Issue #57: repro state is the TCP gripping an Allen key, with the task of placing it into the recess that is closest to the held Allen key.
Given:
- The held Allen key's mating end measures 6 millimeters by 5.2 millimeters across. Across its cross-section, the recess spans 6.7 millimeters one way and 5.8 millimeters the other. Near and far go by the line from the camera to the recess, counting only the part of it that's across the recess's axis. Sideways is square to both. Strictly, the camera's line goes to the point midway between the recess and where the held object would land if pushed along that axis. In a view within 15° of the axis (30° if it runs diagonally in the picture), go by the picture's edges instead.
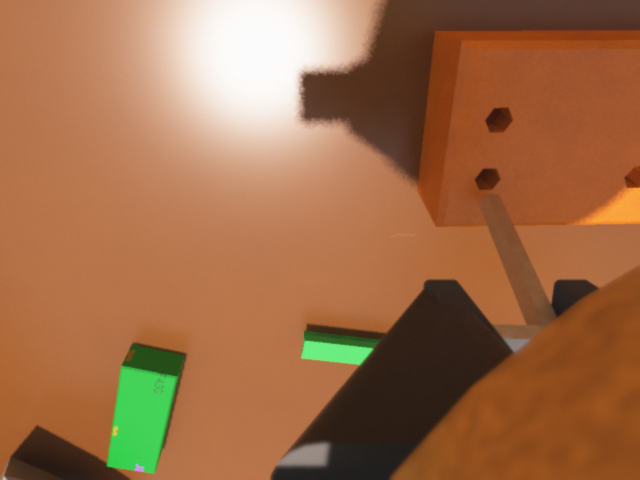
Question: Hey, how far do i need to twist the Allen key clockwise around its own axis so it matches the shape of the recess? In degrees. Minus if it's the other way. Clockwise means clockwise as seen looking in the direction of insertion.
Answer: 0

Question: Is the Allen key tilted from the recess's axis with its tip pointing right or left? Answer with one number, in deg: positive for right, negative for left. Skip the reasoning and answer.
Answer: 10

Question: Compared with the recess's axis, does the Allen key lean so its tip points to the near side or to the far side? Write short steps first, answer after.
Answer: Tip at x=489, y=201
30 mm back along its center line: x=528, y=291
If it were straight, that would be at x=546, y=269
The difference has a component of 10.4 px to the far side
At about 4.01 px/mm, that's 10.4 / 4.01 = 2.6 mm
Its rear end leans asin(2.6 / 30) = 5° that way, so its tip points to the near side
So: Near side

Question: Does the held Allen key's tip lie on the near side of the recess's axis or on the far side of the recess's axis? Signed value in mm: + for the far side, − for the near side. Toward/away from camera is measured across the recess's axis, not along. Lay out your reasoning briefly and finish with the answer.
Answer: Tip at x=489, y=201, recess at x=487, y=179
Gap along the axis ≈ 3.9 mm
Pushed straight in, it lands at x=484, y=195
Its miss has a component of 10.5 px to the far side
Scale that way ≈ 3.4 px/mm
Offset = 10.5 / 3.4 = 3.1 mm
So: 3.1

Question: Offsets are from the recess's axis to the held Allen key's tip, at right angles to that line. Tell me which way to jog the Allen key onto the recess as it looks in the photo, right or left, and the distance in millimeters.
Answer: Right, 3.1 millimeters

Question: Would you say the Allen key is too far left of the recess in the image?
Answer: Yes

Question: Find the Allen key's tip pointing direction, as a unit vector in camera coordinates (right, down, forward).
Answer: [0.03, -0.64, 0.76]

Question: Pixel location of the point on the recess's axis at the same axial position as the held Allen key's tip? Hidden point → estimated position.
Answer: x=493, y=185
